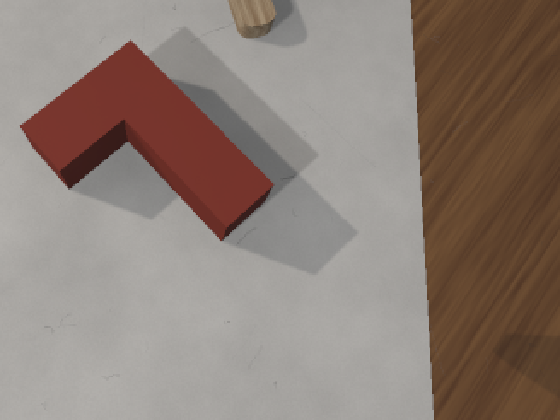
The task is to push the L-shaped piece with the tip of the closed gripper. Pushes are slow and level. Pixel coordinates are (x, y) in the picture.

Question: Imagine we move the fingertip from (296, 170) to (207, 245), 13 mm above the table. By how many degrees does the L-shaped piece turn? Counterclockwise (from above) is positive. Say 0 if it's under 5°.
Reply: -36
